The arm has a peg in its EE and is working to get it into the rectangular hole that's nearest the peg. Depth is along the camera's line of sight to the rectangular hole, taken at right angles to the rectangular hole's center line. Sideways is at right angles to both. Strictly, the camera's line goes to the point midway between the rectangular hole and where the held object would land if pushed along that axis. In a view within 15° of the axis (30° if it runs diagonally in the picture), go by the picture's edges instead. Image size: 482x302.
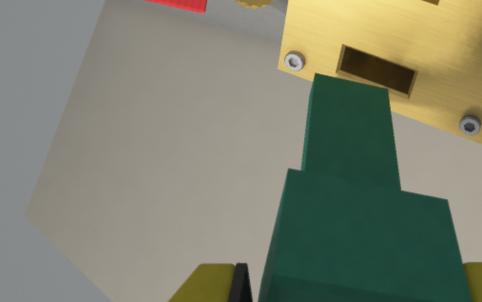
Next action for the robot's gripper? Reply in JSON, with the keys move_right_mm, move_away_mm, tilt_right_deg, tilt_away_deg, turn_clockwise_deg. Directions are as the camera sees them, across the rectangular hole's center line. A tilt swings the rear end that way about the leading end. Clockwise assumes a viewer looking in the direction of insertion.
{"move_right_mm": 3.8, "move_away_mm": -5.1, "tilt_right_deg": -16, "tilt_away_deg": 9, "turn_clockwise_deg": -1}
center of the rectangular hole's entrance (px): (375, 72)
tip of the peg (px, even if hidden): (348, 91)
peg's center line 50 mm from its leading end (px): (349, 202)
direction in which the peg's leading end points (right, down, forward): [0.00, -0.54, 0.84]
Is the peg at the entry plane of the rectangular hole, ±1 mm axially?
no
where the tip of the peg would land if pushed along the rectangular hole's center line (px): (357, 77)
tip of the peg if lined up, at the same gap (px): (367, 86)
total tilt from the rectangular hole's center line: 18°
